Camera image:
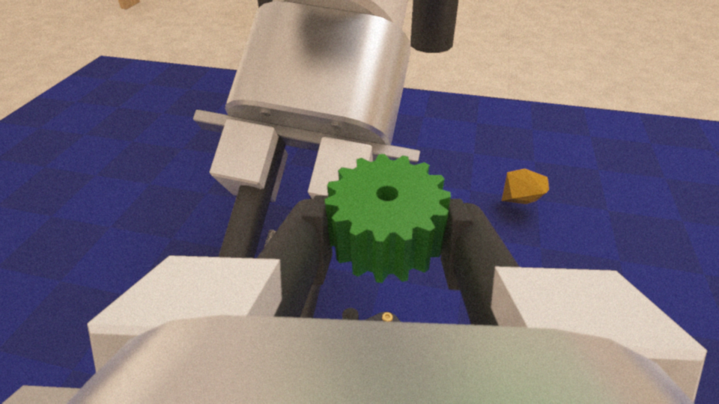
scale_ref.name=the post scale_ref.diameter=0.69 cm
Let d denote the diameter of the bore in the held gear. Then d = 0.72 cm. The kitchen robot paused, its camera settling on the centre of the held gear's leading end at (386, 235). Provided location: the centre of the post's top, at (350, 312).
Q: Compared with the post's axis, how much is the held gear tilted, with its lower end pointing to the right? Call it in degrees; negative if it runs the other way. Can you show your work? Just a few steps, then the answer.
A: Lower end at (386, 235)
20 mm back along its center line: (387, 195)
If it were straight, that would be at (388, 192)
The difference has a component of 0.9 px to the left
At about 3.11 px/mm, that's 0.9 / 3.11 = 0.3 mm
Its back end leans asin(0.3 / 20) = 1° that way, so its lower end points to the right
Final answer: 1

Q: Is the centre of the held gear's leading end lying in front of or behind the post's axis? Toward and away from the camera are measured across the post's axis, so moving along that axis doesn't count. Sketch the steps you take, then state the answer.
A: Lower end at (386, 235), post at (350, 312)
Gap along the axis ≈ 44.1 mm
Pushed straight on, it lands at (383, 308)
Its miss has a component of 4.0 px away from the viewer
Scale that way ≈ 2.04 px/mm
Offset = 4.0 / 2.04 = 2.0 mm
Final answer: behind

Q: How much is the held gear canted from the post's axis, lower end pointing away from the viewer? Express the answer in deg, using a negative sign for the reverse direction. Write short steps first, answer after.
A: Lower end at (386, 235)
20 mm back along its center line: (387, 195)
If it were straight, that would be at (388, 192)
The difference has a component of 2.2 px toward the viewer
At about 2.04 px/mm, that's 2.2 / 2.04 = 1.1 mm
Its back end leans asin(1.1 / 20) = 3° that way, so its lower end points away from the viewer
Final answer: 3

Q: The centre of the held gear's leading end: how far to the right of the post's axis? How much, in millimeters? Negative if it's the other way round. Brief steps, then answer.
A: Lower end at (386, 235), post at (350, 312)
Gap along the axis ≈ 44.1 mm
Pushed straight on, it lands at (383, 308)
Its miss has a component of 33.0 px to the right
Scale that way ≈ 2.4 px/mm
Offset = 33.0 / 2.4 = 13.8 mm
Final answer: 13.8
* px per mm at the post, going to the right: 2.4
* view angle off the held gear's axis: 41°
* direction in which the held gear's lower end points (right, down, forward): [0.03, 0.70, 0.71]
